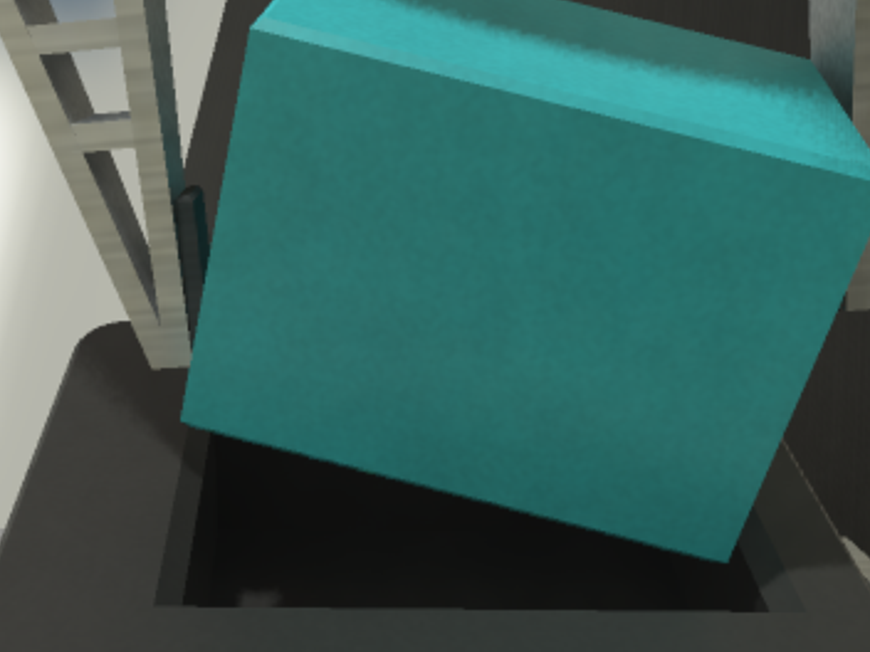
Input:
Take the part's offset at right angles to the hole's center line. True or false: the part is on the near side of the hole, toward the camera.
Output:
False

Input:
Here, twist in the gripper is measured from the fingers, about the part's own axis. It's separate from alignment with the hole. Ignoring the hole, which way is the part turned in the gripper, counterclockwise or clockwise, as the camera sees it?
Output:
It's turned clockwise in the gripper.

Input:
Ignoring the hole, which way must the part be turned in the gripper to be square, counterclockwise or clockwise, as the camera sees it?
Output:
It must be turned counterclockwise in the gripper.

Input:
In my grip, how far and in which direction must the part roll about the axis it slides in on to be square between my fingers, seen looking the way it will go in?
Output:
9° counterclockwise

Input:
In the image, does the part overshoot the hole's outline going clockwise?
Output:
Yes.

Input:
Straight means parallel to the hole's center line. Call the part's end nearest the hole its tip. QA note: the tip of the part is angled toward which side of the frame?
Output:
Left

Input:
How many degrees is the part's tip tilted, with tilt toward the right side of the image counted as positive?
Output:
-11°

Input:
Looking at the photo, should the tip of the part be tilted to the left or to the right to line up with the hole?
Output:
To the right.
